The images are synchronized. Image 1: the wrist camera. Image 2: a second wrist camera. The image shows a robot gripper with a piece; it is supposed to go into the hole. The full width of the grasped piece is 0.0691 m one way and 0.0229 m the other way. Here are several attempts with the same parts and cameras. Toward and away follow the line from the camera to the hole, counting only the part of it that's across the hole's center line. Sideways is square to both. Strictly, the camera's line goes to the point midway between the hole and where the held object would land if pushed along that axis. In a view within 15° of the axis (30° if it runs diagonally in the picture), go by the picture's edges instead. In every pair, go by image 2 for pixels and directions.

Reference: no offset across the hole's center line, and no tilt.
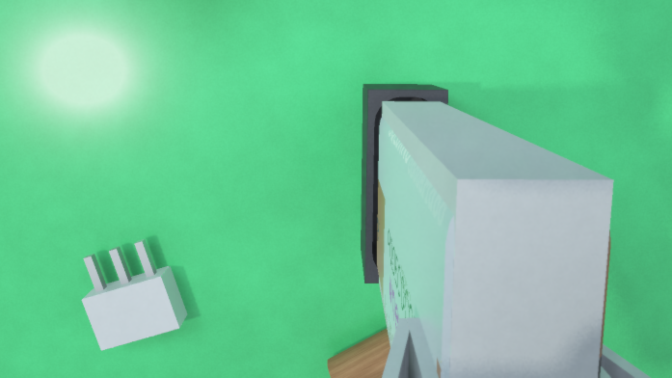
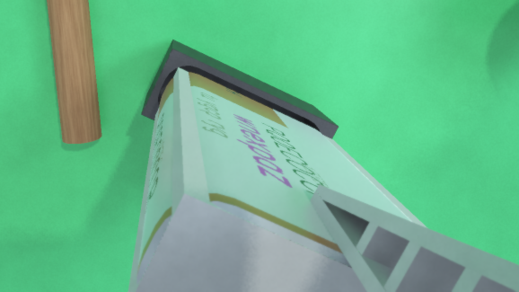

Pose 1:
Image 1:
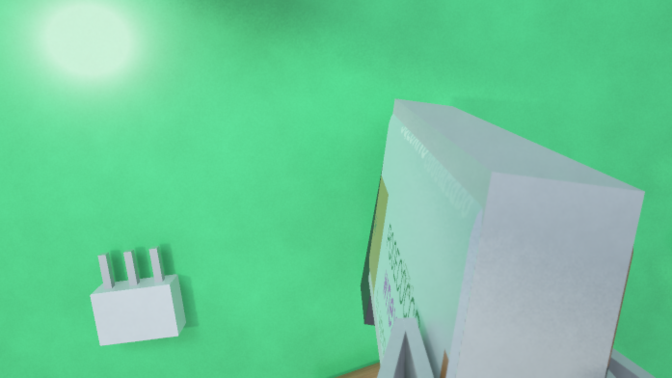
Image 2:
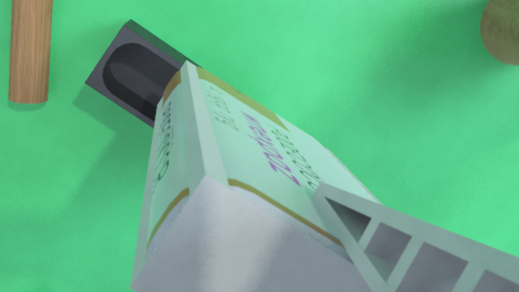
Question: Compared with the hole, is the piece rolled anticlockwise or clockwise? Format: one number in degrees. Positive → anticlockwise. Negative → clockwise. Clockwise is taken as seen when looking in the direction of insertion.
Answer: 2
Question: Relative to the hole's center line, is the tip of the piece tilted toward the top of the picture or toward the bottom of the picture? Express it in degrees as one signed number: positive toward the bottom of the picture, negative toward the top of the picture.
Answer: 0
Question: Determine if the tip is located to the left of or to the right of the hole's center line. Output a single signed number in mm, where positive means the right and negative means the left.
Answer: 25.5
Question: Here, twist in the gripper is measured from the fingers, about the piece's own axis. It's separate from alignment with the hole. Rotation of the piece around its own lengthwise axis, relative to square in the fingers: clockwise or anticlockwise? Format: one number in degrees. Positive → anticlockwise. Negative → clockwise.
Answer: -7
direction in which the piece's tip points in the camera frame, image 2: [-0.02, -0.14, 0.99]
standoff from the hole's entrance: 20.7 mm

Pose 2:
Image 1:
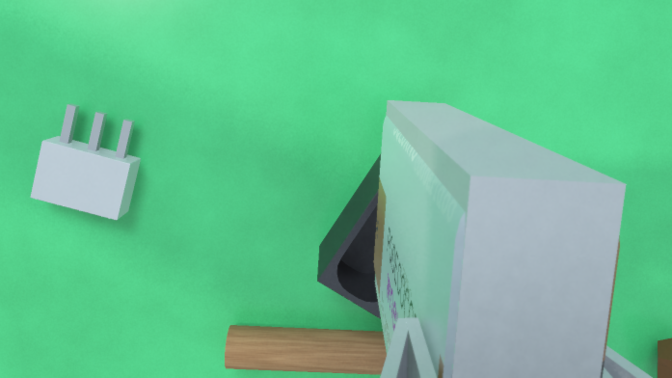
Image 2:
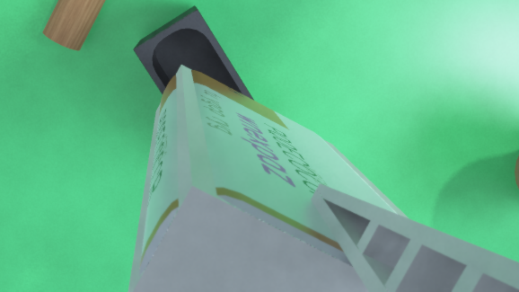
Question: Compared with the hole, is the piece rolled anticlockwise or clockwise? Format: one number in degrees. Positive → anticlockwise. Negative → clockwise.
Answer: 30
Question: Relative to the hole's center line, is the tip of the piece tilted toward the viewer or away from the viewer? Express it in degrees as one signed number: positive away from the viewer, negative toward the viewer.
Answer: 0
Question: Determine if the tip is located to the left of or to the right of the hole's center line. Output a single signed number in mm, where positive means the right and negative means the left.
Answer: 7.9
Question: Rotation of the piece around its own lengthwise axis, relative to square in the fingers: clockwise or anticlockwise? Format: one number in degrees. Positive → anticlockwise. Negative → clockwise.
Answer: -3
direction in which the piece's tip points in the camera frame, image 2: [-0.02, -0.14, 0.99]
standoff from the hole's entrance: 7.1 mm

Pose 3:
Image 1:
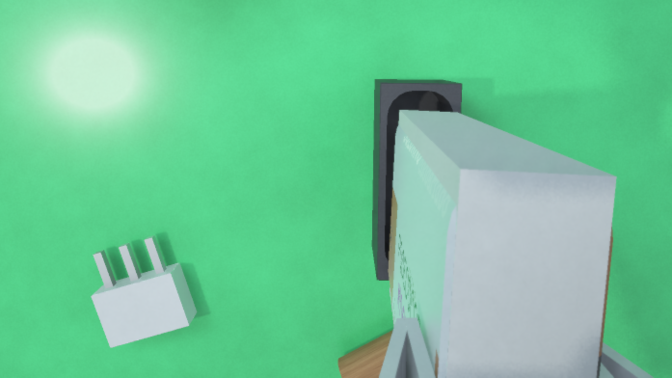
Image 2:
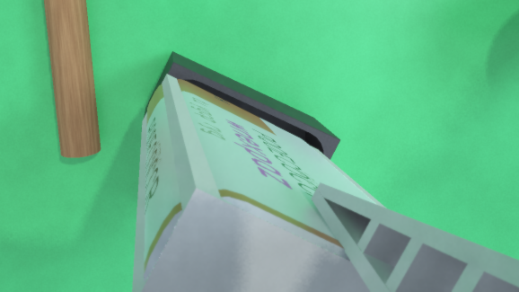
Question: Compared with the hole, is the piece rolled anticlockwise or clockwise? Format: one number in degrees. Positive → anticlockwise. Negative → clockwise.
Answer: -2
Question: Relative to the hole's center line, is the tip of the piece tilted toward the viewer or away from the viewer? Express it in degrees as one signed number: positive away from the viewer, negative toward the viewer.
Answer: 0
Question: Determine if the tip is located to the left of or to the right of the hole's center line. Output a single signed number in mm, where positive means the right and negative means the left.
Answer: -4.3
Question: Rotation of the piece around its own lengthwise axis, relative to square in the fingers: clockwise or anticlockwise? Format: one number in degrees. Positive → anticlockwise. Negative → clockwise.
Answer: -2
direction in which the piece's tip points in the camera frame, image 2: [-0.07, -0.12, 0.99]
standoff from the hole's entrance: 7.3 mm

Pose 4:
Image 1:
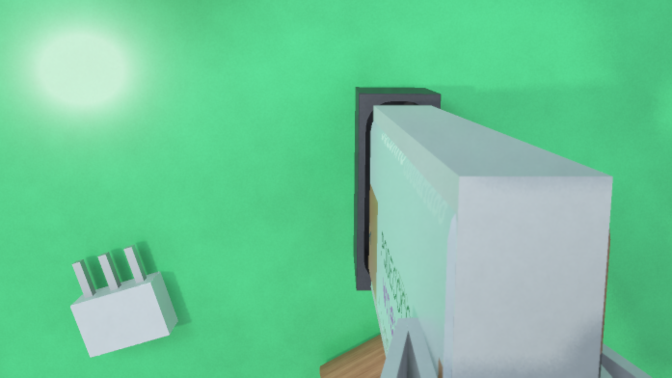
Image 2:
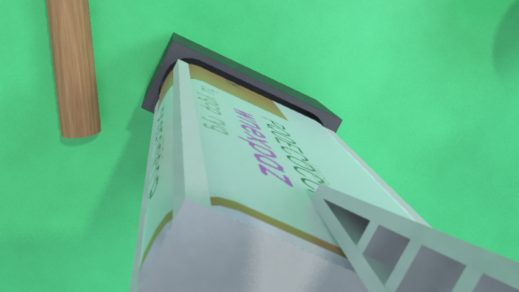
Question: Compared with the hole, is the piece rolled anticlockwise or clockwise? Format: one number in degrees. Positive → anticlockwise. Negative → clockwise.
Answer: 0
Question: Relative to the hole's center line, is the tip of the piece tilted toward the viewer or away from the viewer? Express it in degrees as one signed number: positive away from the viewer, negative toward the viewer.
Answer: -2
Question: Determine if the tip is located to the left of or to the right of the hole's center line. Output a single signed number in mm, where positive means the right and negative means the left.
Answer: -0.4
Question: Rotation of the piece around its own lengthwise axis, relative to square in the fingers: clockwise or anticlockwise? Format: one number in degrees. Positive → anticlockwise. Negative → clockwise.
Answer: 0
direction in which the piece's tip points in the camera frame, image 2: [-0.02, -0.17, 0.98]
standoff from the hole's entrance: 6.3 mm

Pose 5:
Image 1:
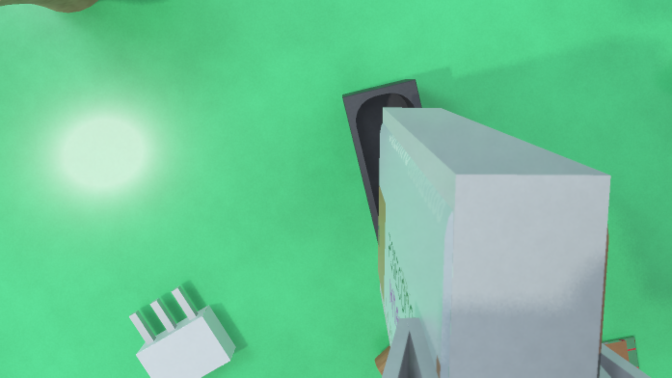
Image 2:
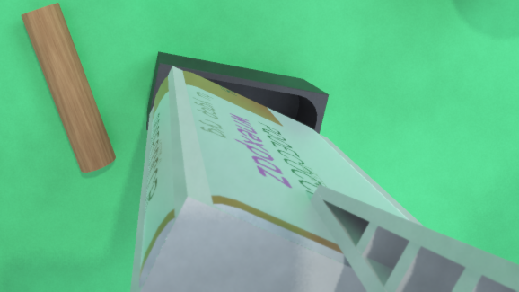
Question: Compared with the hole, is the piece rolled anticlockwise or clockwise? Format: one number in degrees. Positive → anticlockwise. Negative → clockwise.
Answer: -14
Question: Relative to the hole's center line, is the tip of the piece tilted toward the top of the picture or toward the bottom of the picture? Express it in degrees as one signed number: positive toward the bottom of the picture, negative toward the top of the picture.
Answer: 0
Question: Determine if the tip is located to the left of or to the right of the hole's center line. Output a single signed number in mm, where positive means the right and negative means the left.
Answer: -4.0
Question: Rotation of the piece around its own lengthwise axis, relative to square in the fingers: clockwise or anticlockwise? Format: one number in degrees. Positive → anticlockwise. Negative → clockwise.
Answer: 0
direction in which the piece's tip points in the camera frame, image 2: [-0.04, -0.15, 0.99]
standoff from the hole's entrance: 23.6 mm
